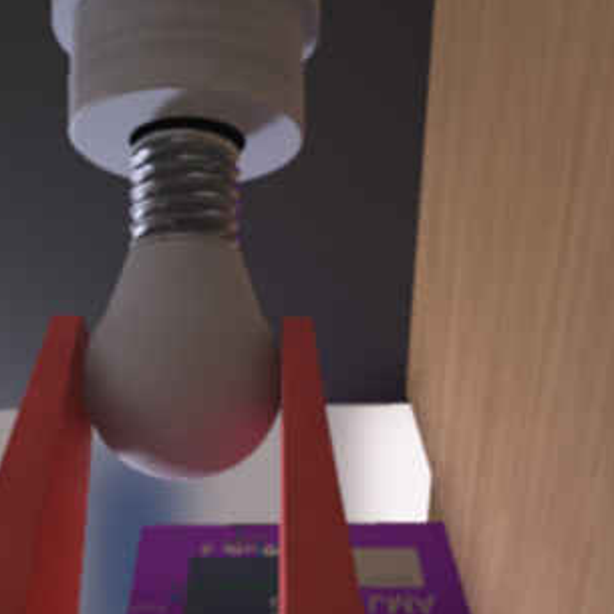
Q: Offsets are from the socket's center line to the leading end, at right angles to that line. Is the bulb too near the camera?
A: Yes

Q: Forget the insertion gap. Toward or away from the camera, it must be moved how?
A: Away from the camera
